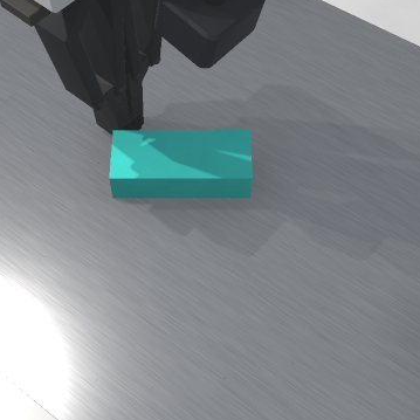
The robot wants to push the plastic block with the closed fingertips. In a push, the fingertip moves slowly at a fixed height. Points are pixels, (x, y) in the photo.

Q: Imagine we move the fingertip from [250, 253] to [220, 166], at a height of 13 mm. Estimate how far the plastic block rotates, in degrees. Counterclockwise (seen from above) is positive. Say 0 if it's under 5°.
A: 30
